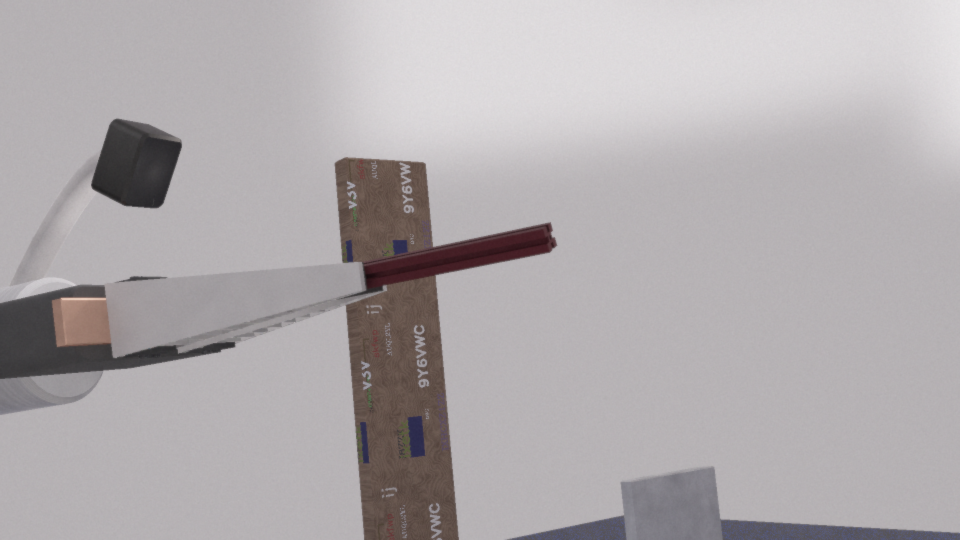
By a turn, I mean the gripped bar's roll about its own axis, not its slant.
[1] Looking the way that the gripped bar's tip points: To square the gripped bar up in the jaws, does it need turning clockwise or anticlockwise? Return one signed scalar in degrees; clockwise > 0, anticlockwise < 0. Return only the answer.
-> -19

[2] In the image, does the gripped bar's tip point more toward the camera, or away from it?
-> toward

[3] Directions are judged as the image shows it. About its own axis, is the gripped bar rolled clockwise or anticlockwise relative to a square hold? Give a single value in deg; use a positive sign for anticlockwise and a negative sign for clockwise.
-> +19
